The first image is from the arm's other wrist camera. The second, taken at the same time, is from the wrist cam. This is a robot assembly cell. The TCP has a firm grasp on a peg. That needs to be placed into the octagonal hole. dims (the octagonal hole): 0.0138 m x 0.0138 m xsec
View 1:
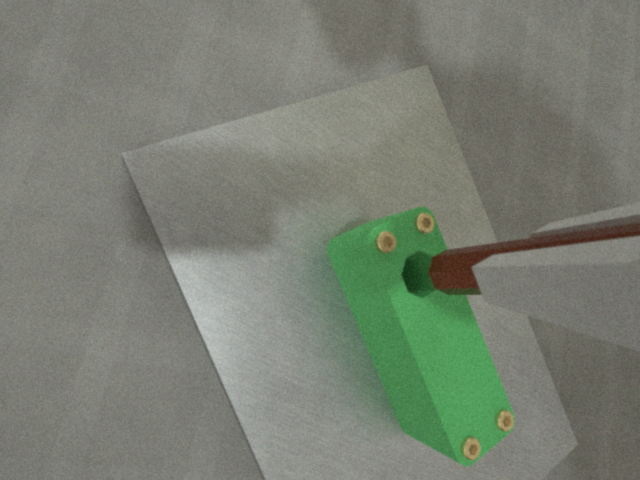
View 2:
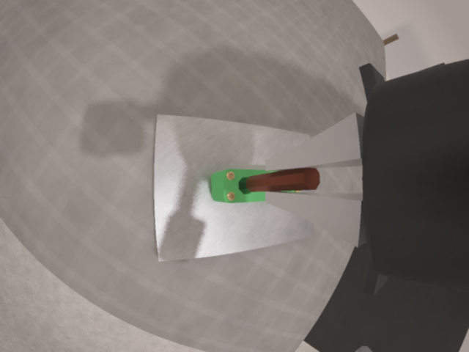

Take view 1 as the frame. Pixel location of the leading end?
[446, 272]
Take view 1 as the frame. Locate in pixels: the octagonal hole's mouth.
[421, 274]
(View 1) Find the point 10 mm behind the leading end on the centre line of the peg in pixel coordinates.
[471, 270]
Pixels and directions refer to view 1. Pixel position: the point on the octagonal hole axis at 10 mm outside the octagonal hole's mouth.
[443, 273]
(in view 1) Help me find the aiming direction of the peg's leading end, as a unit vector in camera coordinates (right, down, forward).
[-0.38, 0.12, 0.92]
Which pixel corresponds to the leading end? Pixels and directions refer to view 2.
[253, 184]
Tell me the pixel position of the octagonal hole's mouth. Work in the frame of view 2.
[246, 185]
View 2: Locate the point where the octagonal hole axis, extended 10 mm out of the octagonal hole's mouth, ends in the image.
[252, 184]
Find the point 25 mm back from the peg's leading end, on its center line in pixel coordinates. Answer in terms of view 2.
[272, 182]
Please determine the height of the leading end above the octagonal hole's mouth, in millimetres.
10.9
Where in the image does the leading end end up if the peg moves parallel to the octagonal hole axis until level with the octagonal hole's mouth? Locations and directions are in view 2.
[246, 184]
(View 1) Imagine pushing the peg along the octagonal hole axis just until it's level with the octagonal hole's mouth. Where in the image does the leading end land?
[423, 273]
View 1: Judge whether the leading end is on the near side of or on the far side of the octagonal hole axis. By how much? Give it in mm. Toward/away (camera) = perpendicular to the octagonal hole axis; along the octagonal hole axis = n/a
0.5 mm to the far side
